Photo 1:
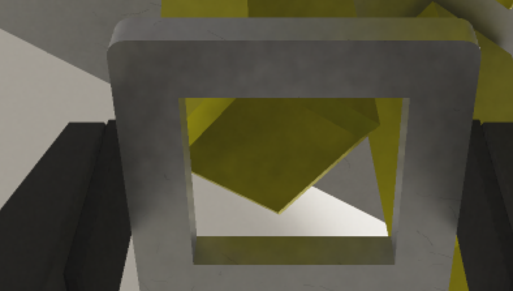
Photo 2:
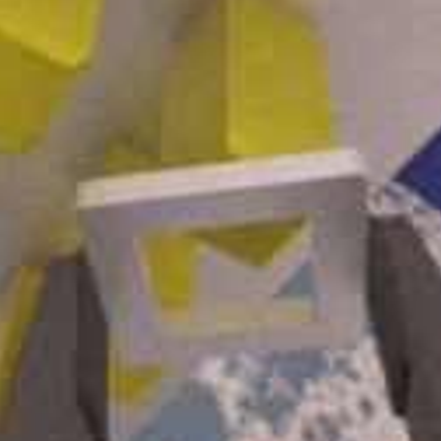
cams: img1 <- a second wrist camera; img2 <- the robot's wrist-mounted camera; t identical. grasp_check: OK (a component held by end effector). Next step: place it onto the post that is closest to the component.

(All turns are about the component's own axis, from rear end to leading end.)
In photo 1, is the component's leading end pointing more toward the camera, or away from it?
away
